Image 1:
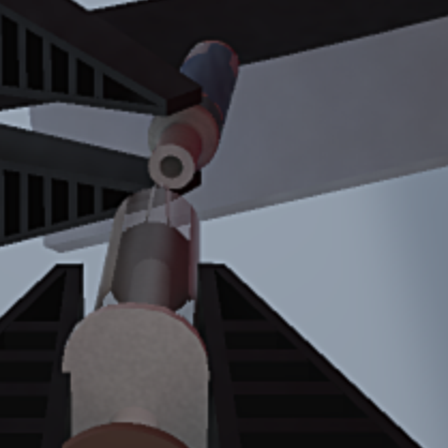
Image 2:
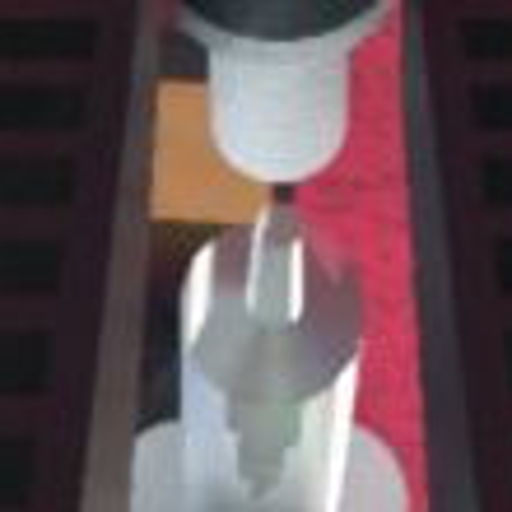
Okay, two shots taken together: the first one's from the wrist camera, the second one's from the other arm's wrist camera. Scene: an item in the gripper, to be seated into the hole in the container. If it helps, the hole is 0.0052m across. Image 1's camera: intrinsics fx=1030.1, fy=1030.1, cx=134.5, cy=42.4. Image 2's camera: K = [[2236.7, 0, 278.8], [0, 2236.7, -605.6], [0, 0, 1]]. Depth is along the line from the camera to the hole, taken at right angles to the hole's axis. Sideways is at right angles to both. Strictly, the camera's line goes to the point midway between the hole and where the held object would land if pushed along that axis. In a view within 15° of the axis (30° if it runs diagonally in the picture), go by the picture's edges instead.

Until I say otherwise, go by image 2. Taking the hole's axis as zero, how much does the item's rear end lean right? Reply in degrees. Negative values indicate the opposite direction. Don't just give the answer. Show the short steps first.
Tip at (279, 226)
50 mm back along its center line: (265, 417)
If it were straight, that would be at (279, 469)
The difference has a component of 14.0 px left
At about 10.44 px/mm, that's 14.0 / 10.44 = 1.3 mm
Its rear end leans asin(1.3 / 50) = 1° that way, so its tip points right
=> -1

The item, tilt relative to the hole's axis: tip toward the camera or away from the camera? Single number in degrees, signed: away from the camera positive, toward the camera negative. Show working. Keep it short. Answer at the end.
Tip at (279, 226)
50 mm back along its center line: (265, 417)
If it were straight, that would be at (279, 469)
The difference has a component of 50.5 px away from the camera
At about 10.77 px/mm, that's 50.5 / 10.77 = 4.7 mm
Its rear end leans asin(4.7 / 50) = 5° that way, so its tip points toward the camera
=> -5

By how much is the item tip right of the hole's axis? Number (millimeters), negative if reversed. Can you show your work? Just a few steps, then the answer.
Tip at (279, 226), hole at (279, 118)
Gap along the axis ≈ 17.3 mm
Pushed straight in, it lands at (279, 118)
Its miss has a component of 0.1 px right
Scale that way ≈ 13.48 px/mm
Offset = 0.1 / 13.48 = 0.0 mm
=> 0.0

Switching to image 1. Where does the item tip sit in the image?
(160, 192)

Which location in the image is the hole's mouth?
(171, 167)

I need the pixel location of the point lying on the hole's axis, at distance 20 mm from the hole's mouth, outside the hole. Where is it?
(158, 196)

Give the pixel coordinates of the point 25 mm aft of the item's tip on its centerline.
(155, 241)

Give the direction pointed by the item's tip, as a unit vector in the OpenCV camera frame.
[0.06, -0.21, 0.98]

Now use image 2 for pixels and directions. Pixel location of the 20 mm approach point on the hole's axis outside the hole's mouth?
(279, 241)

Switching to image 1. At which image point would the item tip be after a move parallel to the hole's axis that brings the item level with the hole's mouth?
(171, 167)
